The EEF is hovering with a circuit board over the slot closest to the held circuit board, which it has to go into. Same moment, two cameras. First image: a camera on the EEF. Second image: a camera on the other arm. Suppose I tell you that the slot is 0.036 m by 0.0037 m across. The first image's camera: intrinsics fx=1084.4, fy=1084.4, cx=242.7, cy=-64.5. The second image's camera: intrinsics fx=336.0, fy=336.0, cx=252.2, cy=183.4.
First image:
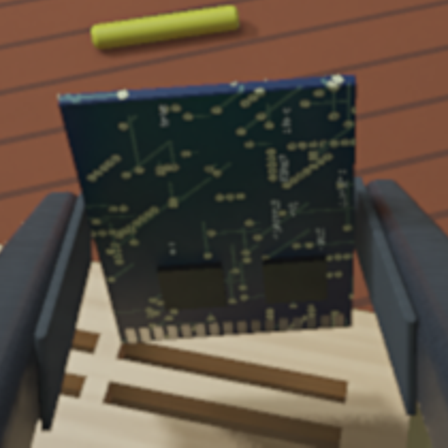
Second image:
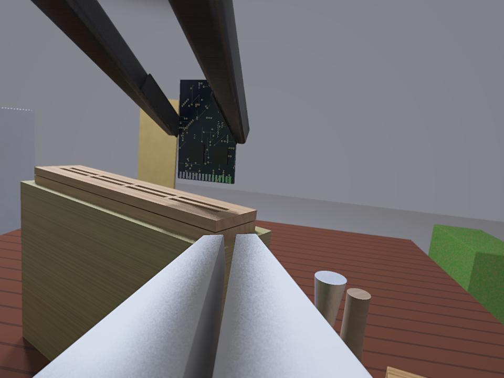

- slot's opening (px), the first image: [231, 370]
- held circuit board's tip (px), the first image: [236, 331]
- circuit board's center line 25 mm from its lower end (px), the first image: [224, 233]
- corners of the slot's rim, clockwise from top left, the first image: [122, 337], [348, 380], [345, 404], [115, 359]
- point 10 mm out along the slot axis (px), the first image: [229, 337]
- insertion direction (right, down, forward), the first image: [0.01, 0.75, 0.66]
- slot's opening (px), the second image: [202, 203]
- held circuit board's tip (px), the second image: [205, 181]
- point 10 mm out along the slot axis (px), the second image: [203, 185]
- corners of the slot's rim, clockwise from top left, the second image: [177, 197], [181, 196], [230, 209], [225, 210]
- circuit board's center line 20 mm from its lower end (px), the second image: [206, 144]
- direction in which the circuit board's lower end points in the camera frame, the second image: [-0.05, 0.99, 0.14]
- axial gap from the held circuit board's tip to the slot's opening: 12.6 mm
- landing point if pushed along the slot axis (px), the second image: [203, 203]
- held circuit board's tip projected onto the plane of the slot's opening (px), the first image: [237, 373]

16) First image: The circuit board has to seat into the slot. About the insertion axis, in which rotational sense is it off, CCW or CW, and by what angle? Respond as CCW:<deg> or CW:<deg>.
CCW:14

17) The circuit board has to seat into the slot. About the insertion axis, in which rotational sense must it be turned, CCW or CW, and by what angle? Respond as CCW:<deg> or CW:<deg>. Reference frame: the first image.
CW:14

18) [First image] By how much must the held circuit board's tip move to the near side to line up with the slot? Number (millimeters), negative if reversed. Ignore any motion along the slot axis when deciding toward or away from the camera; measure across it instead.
-0.5

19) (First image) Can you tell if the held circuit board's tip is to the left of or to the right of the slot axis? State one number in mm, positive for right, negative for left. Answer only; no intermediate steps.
1.0

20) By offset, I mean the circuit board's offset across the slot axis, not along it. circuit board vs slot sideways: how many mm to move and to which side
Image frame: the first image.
1.0 mm, left

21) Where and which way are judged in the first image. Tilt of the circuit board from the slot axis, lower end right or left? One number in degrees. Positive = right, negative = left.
3

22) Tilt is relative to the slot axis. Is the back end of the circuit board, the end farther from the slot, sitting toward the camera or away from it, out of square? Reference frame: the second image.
Away from it
